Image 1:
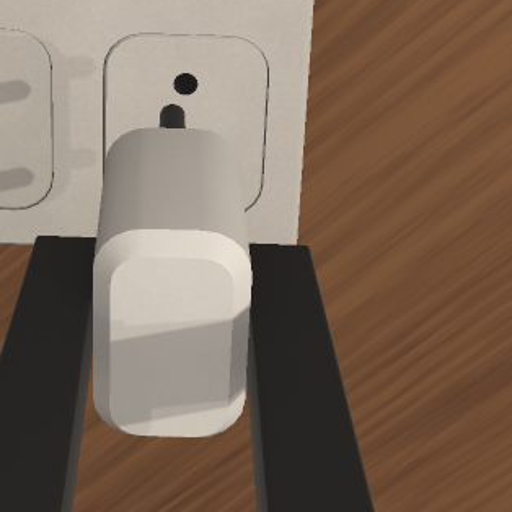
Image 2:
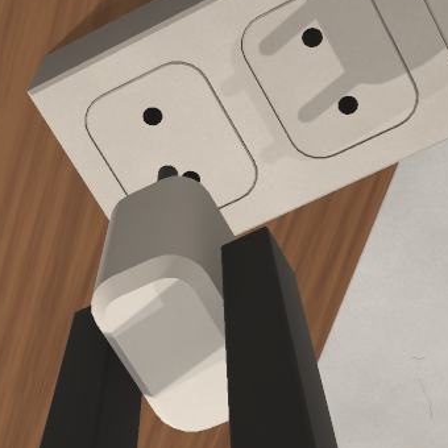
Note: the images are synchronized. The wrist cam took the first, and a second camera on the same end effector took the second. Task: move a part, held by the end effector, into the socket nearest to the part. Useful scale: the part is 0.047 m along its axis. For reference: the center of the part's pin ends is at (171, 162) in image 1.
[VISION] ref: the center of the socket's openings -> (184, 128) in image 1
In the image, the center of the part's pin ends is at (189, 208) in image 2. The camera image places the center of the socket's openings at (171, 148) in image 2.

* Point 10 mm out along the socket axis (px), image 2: (170, 168)
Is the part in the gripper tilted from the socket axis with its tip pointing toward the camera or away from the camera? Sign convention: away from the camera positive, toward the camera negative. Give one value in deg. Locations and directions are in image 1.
-0.8
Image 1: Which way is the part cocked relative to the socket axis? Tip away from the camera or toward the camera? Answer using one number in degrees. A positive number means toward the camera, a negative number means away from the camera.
0.8
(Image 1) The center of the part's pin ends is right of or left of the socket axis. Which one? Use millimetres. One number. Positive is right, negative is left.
-2
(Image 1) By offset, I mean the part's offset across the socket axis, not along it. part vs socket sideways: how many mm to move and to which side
2 mm, right
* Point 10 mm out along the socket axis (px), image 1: (183, 153)
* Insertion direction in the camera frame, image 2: [0.04, -0.30, 0.95]
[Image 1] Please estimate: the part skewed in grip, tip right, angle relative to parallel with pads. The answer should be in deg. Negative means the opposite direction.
-0.9
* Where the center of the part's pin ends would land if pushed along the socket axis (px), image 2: (190, 161)
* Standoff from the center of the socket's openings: 22 mm
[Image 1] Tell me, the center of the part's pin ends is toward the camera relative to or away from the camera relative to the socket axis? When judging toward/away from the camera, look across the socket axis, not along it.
Toward
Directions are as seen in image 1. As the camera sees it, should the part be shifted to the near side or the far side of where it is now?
the far side
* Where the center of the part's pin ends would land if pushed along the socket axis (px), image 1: (173, 104)
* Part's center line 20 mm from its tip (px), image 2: (186, 261)
